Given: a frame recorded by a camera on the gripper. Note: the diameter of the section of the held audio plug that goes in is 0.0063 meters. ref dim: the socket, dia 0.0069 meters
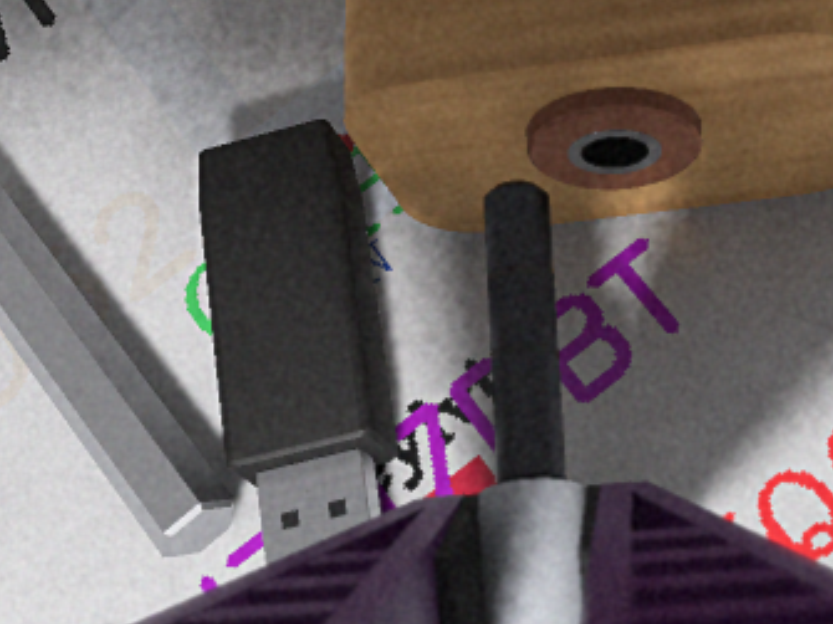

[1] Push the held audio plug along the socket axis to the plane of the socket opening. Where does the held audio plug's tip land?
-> [514, 127]
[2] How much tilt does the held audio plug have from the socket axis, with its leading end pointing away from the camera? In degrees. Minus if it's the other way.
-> -2
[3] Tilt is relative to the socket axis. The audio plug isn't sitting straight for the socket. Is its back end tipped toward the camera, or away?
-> Away
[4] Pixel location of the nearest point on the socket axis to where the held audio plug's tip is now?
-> [617, 213]
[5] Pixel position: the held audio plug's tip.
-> [516, 190]
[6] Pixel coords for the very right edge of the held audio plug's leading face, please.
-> [539, 188]
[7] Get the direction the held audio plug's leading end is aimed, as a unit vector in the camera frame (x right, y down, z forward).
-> [-0.07, -0.95, 0.29]
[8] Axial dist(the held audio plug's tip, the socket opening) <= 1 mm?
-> no
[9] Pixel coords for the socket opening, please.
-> [614, 152]
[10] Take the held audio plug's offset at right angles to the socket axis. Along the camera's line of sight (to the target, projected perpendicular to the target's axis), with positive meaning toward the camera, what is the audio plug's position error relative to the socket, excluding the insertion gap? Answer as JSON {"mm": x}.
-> {"mm": 5.8}
